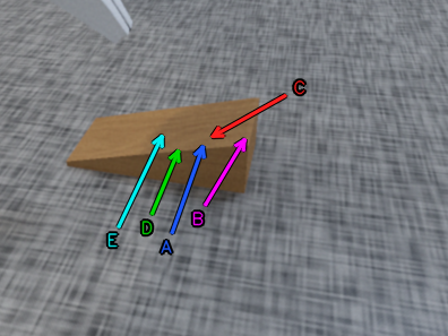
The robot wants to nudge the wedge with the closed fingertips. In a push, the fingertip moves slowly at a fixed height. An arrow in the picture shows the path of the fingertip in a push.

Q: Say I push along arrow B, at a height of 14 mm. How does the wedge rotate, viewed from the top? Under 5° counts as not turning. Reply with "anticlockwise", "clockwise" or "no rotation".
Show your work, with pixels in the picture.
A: The push goes from (205, 204) to (244, 140).
In the picture, it goes mostly up.
The center of mass is at (185, 142). Projected to the push's height, it's at (185, 134).
The push's line passes right of the center of mass.
Pushing up, right of the center of mass, turns it counterclockwise.
Answer: anticlockwise
